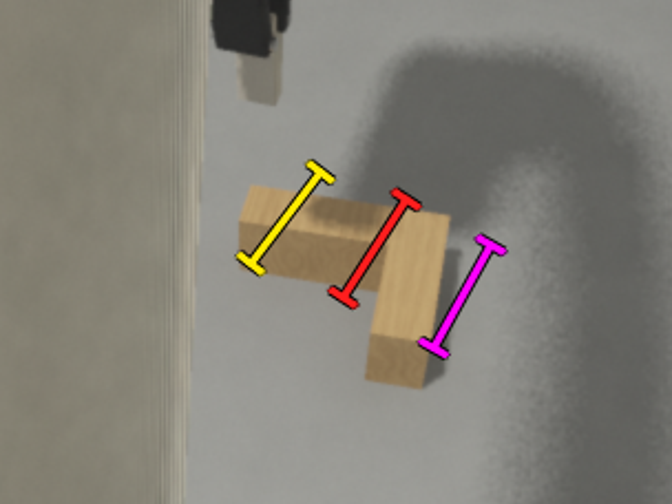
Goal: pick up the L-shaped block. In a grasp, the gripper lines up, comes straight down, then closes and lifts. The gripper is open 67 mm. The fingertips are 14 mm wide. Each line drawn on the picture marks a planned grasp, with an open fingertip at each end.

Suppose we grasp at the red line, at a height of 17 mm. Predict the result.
It's held firmly, and lifts cleanly.
